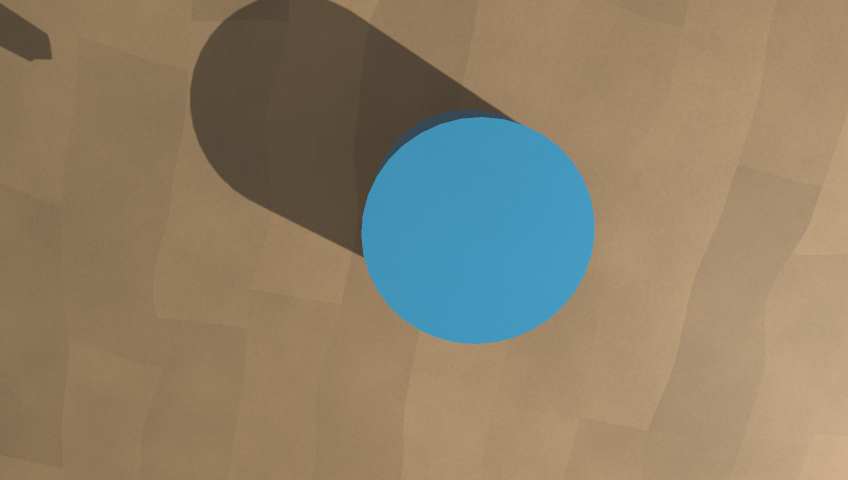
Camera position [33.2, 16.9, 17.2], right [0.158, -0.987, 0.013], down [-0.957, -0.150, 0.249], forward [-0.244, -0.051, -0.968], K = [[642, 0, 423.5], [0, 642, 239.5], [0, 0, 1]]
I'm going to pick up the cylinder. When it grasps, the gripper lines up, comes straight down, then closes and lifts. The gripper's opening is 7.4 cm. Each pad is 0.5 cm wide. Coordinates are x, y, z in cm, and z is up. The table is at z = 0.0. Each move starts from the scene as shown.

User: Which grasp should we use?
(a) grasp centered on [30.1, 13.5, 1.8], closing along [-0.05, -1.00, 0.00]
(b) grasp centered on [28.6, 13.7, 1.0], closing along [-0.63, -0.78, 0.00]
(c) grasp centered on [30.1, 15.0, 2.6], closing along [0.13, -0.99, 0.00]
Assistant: (c)

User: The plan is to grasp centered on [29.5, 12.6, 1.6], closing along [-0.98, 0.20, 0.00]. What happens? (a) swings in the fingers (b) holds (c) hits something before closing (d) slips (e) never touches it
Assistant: d

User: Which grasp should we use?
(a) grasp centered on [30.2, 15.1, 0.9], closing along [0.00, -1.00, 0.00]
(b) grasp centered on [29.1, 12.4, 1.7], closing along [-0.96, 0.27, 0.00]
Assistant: (a)

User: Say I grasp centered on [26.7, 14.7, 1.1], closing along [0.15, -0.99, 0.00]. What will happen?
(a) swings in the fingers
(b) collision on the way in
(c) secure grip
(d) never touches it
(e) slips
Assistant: d
